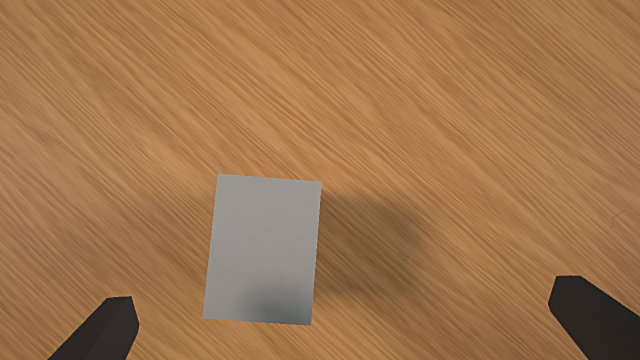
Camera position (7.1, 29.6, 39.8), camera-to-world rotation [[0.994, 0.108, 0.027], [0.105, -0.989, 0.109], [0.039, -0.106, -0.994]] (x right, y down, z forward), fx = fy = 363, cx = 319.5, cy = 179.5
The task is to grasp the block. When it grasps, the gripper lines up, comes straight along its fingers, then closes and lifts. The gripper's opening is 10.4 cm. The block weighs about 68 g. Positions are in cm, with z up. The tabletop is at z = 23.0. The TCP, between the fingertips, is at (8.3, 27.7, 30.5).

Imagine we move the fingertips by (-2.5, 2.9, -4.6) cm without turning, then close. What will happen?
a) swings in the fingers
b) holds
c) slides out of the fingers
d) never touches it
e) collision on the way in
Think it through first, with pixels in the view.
Open fingertips: (138, 194) and (412, 184)
Their height above the table: 2.9 cm
Way in: clear.
The fingers overlap it by 2.6 cm from their tips.
Width at the pads: 3.6 cm
Once gripped, the pads press on it head-on.
Weight: about 68 g
Center of mass: (270, 243)
The pads can hold that.
Answer: b
